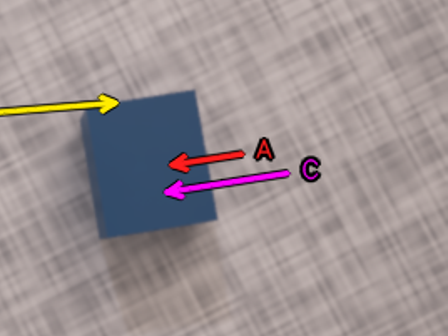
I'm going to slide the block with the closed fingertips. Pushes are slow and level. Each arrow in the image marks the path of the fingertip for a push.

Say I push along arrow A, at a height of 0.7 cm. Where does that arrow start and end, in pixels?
From (241, 154) to (172, 164)

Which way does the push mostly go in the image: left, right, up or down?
left

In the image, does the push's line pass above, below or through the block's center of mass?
Through it

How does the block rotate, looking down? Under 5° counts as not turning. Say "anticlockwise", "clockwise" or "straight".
straight
